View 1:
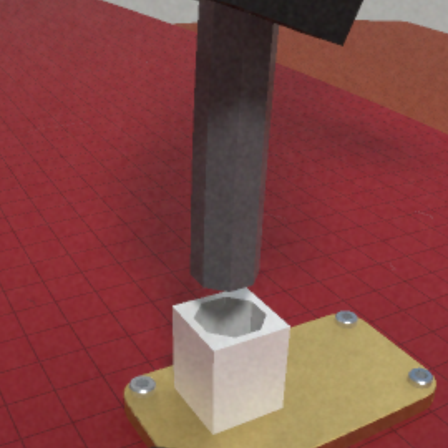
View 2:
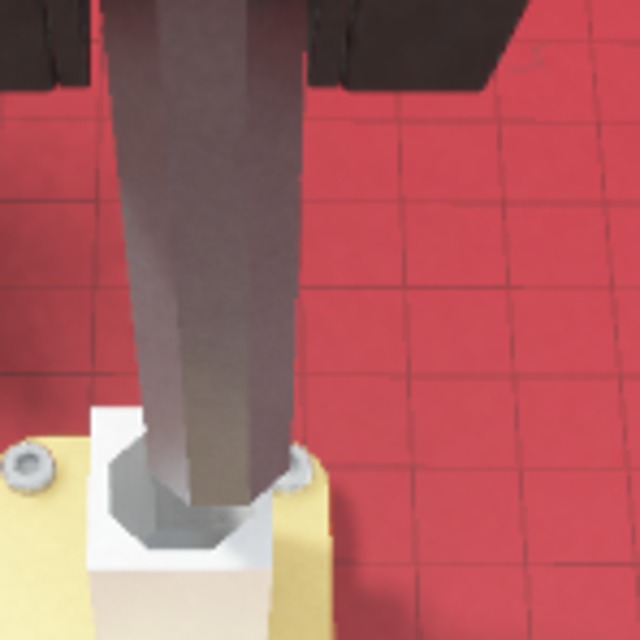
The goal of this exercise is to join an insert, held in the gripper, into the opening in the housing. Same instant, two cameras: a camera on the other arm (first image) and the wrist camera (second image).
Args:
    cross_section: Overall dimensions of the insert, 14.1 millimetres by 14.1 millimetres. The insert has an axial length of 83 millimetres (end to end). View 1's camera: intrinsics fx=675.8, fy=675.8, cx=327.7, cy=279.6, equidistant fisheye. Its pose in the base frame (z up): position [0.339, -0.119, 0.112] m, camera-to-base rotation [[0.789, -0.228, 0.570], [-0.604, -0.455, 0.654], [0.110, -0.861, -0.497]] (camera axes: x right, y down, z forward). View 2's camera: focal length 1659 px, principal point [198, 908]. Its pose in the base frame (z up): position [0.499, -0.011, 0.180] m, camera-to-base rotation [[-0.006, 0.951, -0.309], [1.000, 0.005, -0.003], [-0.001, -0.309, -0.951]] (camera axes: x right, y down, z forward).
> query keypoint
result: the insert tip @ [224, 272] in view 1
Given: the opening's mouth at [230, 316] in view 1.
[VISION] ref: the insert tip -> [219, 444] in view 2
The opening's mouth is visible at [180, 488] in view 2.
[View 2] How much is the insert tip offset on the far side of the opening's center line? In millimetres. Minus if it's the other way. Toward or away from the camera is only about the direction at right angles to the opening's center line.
-0.6
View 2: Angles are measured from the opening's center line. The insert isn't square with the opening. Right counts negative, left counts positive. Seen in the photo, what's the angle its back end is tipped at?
2°
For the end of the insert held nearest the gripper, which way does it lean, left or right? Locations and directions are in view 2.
left
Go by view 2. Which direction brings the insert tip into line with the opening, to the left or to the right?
left
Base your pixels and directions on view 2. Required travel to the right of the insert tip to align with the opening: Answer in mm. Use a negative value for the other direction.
-4.0
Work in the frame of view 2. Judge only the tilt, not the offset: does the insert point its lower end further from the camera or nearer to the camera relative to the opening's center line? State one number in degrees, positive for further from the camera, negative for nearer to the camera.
-1
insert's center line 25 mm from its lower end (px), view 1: [229, 166]
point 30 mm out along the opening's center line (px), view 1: [236, 189]
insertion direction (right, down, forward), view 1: [-0.11, 0.86, 0.50]
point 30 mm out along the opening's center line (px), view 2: [176, 298]
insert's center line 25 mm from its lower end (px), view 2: [213, 269]
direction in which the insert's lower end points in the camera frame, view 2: [0.03, 0.33, 0.94]
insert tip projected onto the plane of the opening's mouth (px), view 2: [218, 493]
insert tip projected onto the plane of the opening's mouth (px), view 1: [223, 306]
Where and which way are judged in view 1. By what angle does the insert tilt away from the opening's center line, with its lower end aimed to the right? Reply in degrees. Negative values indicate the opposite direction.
0
